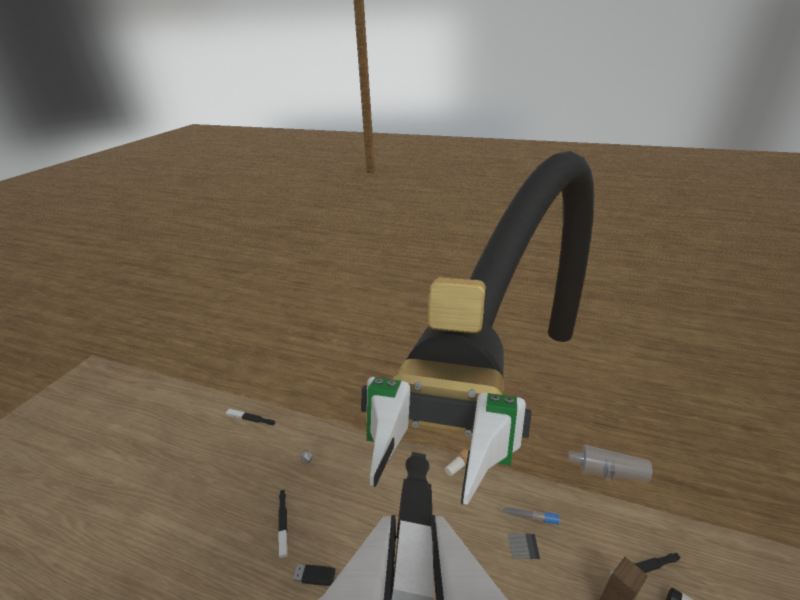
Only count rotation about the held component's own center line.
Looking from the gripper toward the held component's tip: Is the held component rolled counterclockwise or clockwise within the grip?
Clockwise
